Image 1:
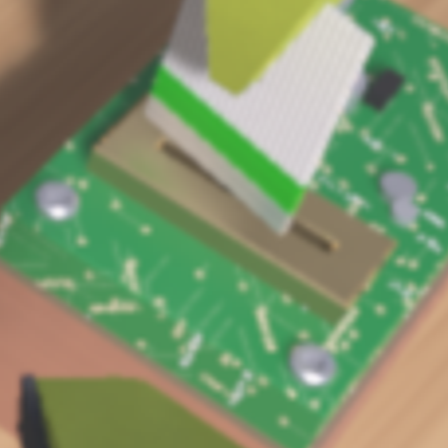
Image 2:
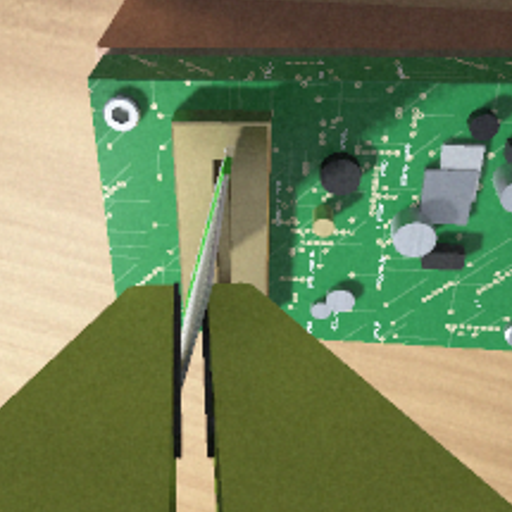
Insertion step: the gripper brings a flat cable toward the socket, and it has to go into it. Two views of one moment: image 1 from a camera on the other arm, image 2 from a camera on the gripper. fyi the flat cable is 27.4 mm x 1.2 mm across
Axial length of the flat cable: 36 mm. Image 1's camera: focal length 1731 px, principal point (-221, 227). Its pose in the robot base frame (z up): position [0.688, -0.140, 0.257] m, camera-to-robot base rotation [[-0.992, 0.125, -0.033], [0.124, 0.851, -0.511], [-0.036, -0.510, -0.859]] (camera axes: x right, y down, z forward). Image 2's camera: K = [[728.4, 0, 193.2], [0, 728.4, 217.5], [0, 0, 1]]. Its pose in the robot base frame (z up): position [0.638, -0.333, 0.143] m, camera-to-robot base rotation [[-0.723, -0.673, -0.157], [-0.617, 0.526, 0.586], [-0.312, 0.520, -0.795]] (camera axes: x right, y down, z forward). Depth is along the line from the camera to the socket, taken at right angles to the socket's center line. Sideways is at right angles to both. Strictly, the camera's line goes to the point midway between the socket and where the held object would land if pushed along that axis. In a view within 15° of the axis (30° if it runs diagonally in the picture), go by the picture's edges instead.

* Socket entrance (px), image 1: (244, 193)
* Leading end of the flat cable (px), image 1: (213, 171)
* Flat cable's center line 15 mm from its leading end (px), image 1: (242, 96)
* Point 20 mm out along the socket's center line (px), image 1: (286, 98)
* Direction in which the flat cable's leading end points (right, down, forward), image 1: [-0.08, 0.65, 0.75]
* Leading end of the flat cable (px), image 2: (210, 217)
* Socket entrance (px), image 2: (222, 235)
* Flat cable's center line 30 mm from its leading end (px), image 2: (190, 337)
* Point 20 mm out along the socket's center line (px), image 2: (208, 310)
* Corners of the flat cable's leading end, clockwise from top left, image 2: (227, 144), (234, 145), (196, 283), (189, 281)
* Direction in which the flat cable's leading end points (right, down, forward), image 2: [0.11, -0.52, 0.85]
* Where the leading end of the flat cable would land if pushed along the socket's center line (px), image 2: (212, 210)
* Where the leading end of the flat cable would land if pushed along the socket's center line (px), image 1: (208, 181)

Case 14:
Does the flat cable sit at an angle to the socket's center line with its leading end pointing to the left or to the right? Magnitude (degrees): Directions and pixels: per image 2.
Left, 1°

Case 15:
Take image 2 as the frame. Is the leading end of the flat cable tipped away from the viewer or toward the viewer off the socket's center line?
Away

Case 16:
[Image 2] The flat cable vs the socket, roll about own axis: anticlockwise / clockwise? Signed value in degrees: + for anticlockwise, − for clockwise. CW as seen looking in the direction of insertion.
-15

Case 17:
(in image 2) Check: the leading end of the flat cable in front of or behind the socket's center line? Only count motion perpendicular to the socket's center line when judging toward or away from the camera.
In front

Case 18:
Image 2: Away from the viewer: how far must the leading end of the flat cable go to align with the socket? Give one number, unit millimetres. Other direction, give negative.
5

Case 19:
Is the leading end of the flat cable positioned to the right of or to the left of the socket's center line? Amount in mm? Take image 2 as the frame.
Left, 3 mm

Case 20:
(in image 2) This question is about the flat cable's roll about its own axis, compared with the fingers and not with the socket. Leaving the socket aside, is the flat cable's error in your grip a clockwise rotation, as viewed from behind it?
Yes

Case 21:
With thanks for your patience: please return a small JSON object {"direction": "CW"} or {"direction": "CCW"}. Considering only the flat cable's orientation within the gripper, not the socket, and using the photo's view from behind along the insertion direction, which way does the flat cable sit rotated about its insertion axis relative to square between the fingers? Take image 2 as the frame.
{"direction": "CW"}

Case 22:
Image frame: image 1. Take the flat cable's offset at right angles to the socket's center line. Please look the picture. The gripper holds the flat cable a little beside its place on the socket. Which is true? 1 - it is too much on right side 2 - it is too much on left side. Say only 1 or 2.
2

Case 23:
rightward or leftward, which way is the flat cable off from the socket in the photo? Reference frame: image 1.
leftward
